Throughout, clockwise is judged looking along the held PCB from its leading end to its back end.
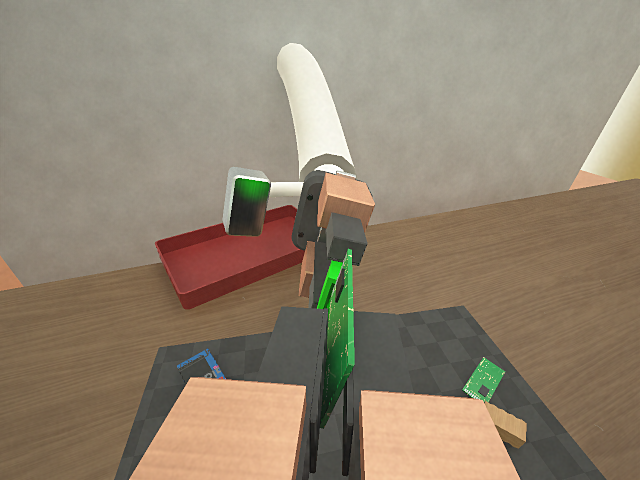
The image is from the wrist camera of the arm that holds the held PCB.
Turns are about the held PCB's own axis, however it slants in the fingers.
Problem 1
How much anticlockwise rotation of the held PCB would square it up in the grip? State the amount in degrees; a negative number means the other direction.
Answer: -15
